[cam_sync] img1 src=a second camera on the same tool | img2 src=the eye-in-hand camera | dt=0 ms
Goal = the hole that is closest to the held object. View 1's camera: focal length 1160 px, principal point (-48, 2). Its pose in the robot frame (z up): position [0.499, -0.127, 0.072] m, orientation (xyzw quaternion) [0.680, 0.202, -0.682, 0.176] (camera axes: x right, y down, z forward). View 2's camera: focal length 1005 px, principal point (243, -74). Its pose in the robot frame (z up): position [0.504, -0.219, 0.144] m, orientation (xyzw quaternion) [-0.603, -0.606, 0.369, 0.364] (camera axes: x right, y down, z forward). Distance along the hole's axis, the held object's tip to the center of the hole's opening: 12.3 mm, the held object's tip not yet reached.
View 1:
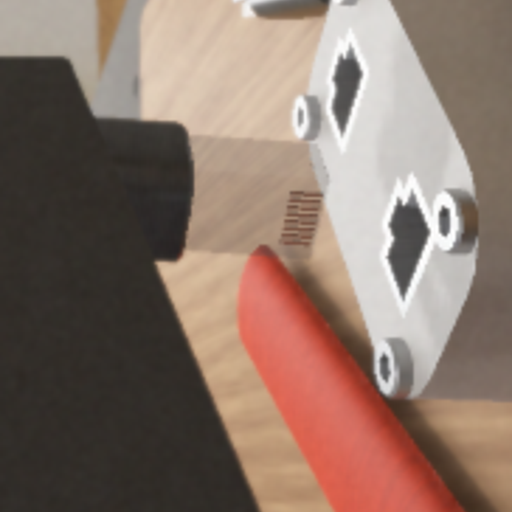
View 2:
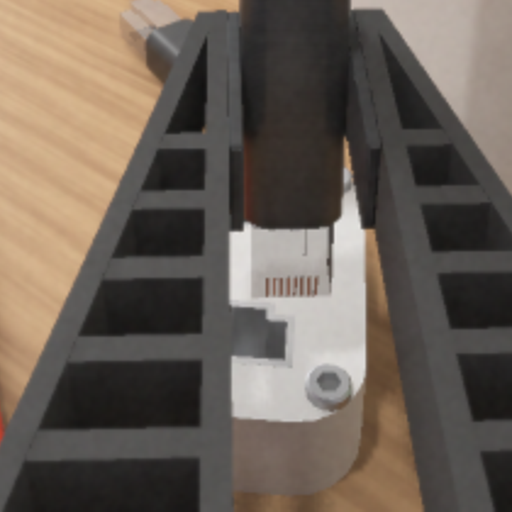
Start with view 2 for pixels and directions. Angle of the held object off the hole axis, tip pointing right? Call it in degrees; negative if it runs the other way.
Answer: 0
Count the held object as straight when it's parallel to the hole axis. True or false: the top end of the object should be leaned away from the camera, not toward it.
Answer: False
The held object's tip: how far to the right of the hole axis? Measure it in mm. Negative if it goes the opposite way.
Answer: 6
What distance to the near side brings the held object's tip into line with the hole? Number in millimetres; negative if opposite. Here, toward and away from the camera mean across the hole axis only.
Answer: 0
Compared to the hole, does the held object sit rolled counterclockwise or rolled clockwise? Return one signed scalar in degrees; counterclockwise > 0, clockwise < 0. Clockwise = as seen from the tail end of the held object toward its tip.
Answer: 7
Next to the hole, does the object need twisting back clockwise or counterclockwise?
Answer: clockwise
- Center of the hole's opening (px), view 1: (407, 245)
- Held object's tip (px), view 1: (315, 201)
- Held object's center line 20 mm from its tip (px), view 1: (139, 189)
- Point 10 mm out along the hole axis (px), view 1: (323, 242)
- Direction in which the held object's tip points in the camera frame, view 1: [1.00, 0.06, -0.05]
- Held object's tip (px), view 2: (289, 281)
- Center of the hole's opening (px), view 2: (246, 337)
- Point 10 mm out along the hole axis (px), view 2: (246, 290)
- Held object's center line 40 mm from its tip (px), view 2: (293, 48)
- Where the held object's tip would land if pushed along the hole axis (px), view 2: (288, 340)
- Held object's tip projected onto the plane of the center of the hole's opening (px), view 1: (422, 205)
